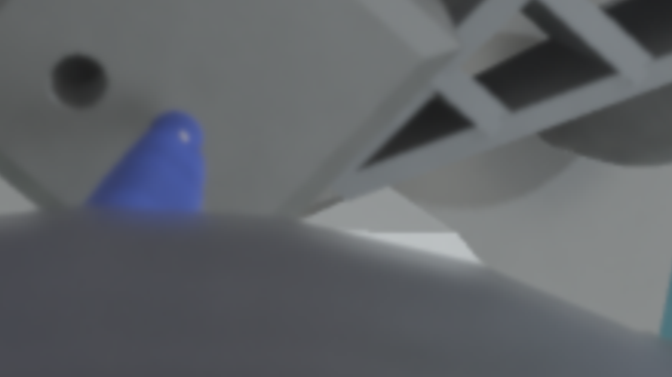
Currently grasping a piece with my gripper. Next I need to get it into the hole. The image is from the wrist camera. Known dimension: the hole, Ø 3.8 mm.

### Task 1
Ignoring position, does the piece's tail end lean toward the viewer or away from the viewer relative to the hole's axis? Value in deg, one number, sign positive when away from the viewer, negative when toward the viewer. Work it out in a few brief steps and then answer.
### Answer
Tip at (175, 136)
10 mm back along its center line: (151, 189)
If it were straight, that would be at (180, 187)
The difference has a component of 2.2 px away from the viewer
At about 15.35 px/mm, that's 2.2 / 15.35 = 0.1 mm
Its tail end leans asin(0.1 / 10) = 1° that way, so its tip points toward the viewer
So: 1

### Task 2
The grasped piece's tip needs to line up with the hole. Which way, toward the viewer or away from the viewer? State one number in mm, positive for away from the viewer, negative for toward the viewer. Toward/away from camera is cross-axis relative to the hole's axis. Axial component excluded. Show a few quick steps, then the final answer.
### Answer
Tip at (175, 136), hole at (77, 82)
Gap along the axis ≈ 4.6 mm
Pushed straight in, it lands at (173, 114)
Its miss has a component of 35.0 px away from the viewer
Scale that way ≈ 14.32 px/mm
Offset = 35.0 / 14.32 = 2.4 mm
So: -2.4

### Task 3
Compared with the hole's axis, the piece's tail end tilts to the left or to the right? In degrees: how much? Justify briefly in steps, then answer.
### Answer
Tip at (175, 136)
10 mm back along its center line: (151, 189)
If it were straight, that would be at (180, 187)
The difference has a component of 28.5 px to the left
At about 16.32 px/mm, that's 28.5 / 16.32 = 1.7 mm
Its tail end leans asin(1.7 / 10) = 10° that way, so its tip points to the right
So: 10° left

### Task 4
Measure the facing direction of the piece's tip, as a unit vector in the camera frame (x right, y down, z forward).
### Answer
[0.20, -0.38, 0.90]

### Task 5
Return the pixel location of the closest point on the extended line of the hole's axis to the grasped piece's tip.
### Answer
(77, 103)
